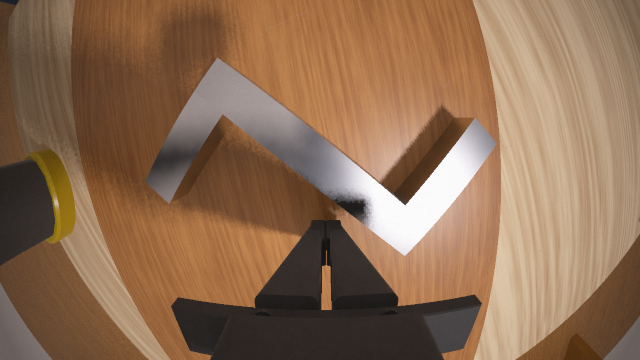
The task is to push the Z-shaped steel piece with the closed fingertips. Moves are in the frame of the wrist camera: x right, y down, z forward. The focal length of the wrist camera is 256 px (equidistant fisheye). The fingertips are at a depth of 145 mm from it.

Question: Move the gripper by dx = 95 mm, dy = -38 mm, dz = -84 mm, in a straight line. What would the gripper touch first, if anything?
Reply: The Z-shaped steel piece

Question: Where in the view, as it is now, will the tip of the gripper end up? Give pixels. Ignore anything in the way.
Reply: [579, 160]
